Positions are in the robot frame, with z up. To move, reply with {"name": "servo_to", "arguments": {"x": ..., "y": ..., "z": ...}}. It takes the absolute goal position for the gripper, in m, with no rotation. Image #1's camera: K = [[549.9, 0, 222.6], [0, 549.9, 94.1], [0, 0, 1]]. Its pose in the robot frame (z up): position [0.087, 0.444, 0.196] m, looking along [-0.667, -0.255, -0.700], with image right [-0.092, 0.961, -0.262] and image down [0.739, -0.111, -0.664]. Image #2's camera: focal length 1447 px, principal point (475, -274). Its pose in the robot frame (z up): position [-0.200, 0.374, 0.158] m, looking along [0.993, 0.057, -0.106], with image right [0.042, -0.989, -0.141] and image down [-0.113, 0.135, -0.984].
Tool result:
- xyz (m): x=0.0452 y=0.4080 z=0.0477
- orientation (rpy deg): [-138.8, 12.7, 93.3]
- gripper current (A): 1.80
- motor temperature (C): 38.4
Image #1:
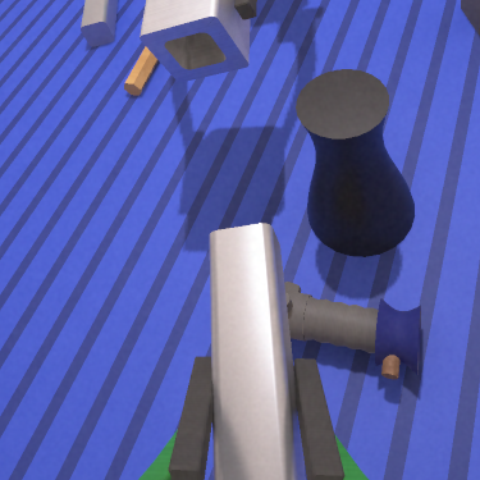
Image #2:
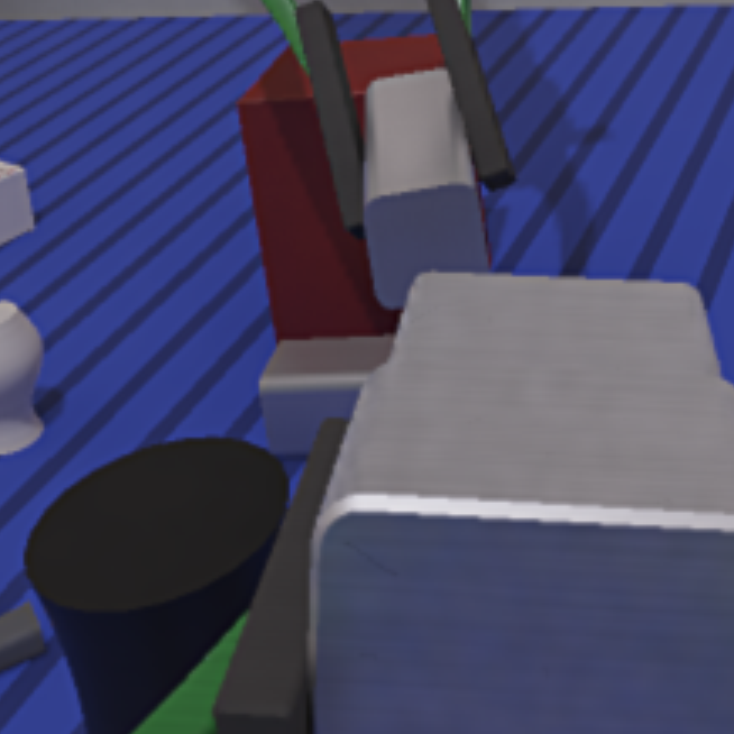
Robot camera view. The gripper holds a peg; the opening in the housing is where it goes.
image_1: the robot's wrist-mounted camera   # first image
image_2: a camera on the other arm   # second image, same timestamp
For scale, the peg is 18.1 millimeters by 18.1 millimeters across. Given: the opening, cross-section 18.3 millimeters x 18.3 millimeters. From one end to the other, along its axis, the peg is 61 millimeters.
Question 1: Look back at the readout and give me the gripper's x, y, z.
x=0.0452 y=0.4080 z=0.0477
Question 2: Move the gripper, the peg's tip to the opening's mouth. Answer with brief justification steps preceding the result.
Now at x=0.0452 y=0.4080 z=0.0477
Move by x=-0.0699 y=-0.0205 z=0.0122
x: 0.0452 - 0.0699 = -0.0247
y: 0.4080 - 0.0205 = 0.3875
z: 0.0477 + 0.0122 = 0.0599
Final answer: {"name": "servo_to", "arguments": {"x": -0.0247, "y": 0.3875, "z": 0.0599}}
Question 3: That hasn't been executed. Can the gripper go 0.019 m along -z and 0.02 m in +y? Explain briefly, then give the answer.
Now at x=0.0452 y=0.4080 z=0.0477
Move by x=0.0000 y=0.0200 z=-0.0190
x: 0.0452 + 0.0000 = 0.0452
y: 0.4080 + 0.0200 = 0.4280
z: 0.0477 - 0.0190 = 0.0287
Final answer: {"name": "servo_to", "arguments": {"x": 0.0452, "y": 0.4280, "z": 0.0287}}
